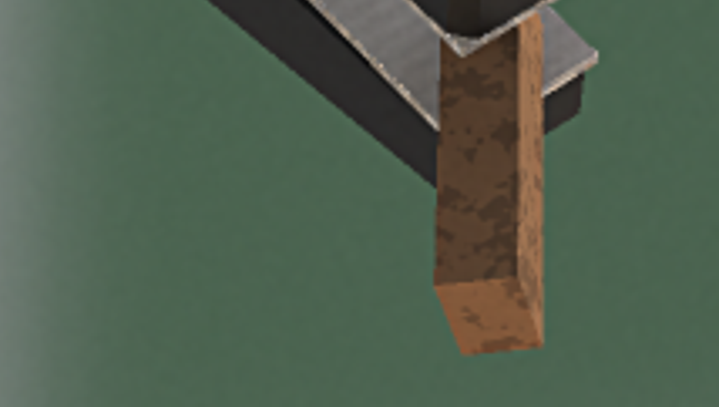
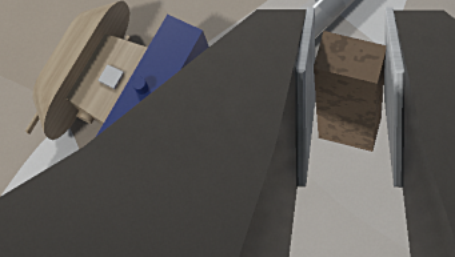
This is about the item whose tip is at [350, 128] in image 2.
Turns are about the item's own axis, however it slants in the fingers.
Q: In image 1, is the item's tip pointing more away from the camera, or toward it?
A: Toward
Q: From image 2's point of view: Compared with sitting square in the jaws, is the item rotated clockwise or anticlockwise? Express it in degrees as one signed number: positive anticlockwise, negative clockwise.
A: -14.3
